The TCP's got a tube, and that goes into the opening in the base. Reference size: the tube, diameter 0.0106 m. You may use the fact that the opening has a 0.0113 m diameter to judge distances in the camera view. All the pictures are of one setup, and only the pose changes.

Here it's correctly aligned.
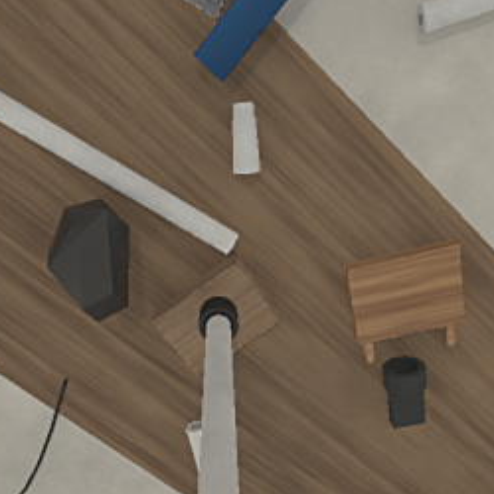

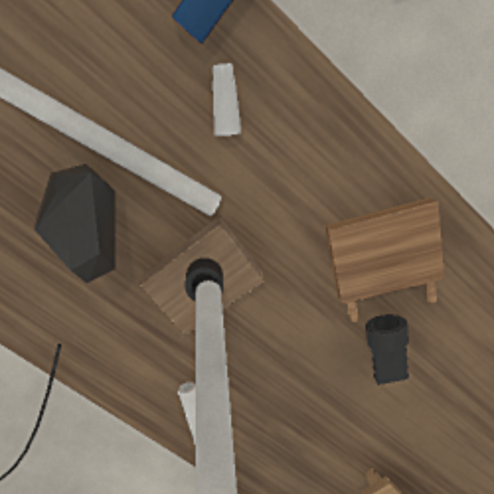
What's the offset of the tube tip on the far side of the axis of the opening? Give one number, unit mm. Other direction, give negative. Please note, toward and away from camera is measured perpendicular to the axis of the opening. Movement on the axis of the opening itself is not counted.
-3.8
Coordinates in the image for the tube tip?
(208, 291)

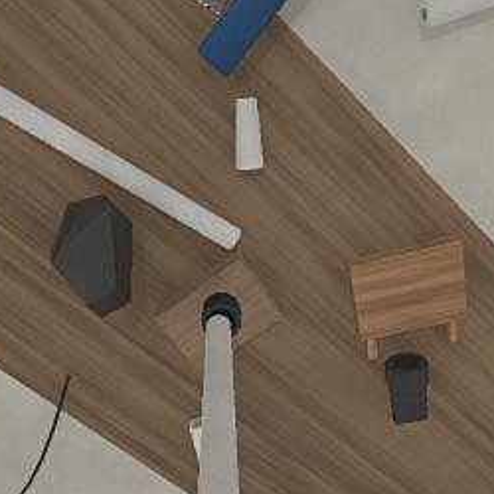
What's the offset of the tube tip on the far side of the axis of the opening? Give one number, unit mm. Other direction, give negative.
1.6
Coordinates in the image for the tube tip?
(218, 326)

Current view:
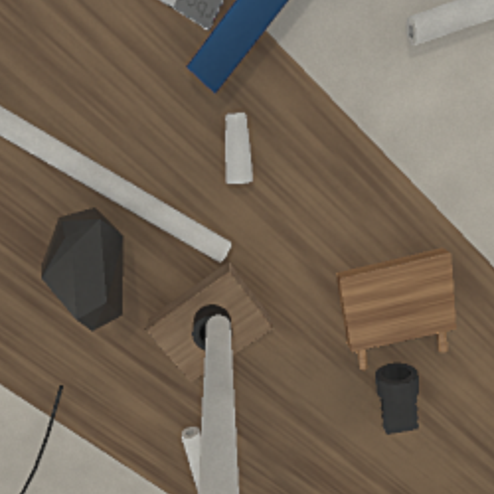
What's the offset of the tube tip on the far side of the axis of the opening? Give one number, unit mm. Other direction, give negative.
-4.2
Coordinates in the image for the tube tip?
(218, 326)

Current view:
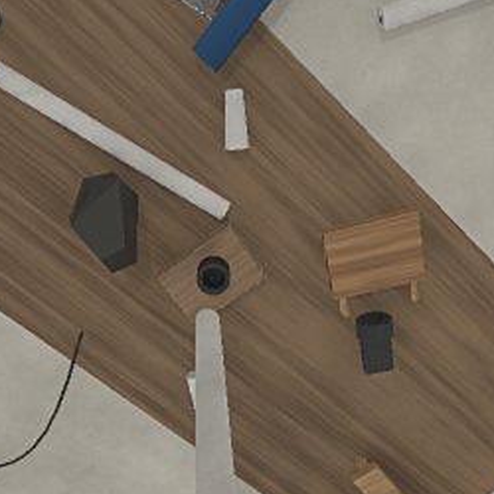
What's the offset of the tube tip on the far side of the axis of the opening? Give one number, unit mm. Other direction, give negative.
1.9
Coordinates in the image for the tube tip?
(207, 319)

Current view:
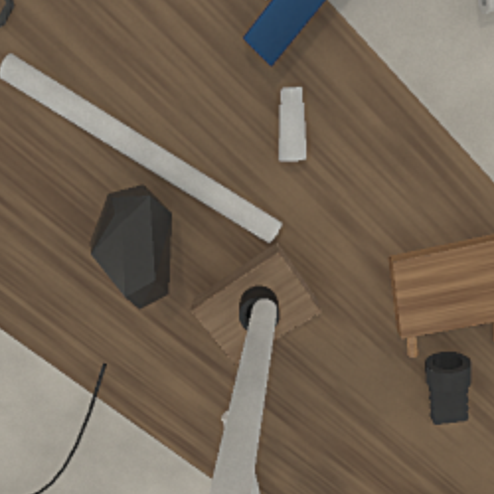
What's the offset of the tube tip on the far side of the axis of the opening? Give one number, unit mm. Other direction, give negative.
-3.4
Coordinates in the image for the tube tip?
(264, 310)

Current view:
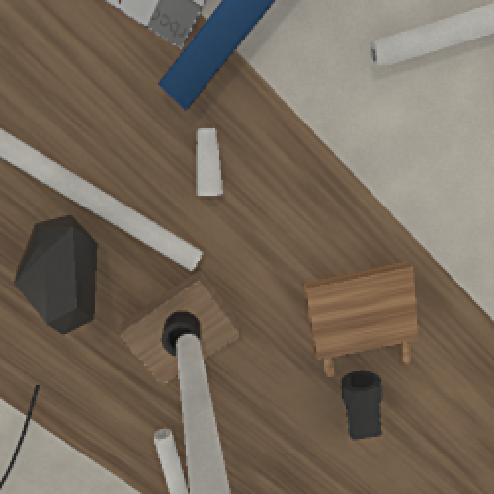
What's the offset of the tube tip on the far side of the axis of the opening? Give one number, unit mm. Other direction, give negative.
-2.1
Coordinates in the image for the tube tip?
(188, 344)

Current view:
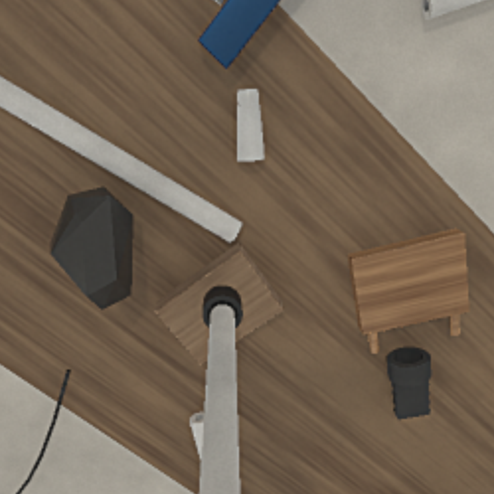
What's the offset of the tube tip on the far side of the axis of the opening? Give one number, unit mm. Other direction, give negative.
0.0
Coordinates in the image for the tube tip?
(222, 315)
